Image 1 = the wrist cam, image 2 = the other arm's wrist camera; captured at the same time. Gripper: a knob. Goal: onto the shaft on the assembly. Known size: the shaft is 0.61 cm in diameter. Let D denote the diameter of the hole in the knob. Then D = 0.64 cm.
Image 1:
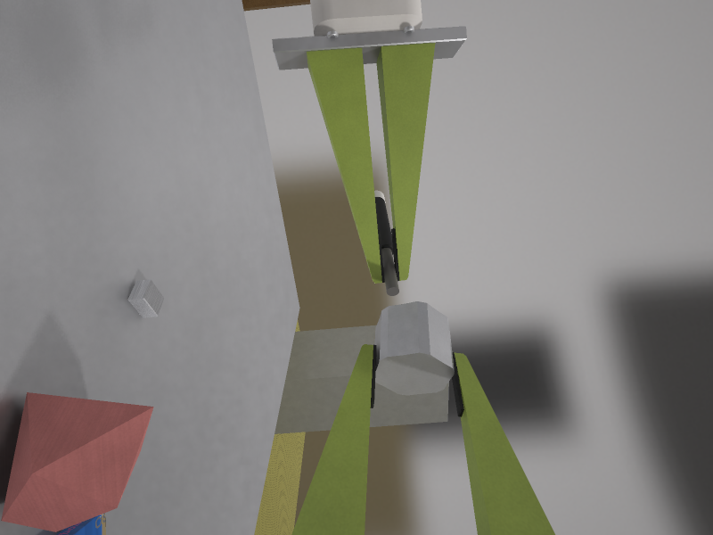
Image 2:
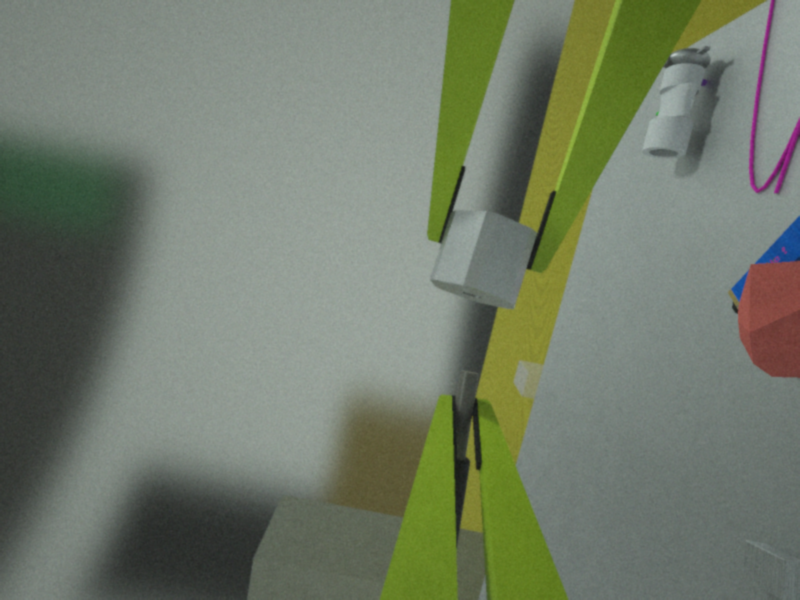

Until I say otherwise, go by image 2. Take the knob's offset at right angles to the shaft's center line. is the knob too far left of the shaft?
yes

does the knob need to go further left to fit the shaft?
no

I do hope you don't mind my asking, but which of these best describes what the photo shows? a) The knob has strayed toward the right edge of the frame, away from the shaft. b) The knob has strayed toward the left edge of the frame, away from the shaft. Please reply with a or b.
b

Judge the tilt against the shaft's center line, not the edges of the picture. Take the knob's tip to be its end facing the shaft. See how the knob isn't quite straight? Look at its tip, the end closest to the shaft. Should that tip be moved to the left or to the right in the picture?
Right

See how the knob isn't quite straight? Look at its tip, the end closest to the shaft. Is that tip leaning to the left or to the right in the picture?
Left

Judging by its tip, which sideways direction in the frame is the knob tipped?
Left

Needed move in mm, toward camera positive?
-7.1 mm

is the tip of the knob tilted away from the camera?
no

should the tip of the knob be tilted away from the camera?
yes
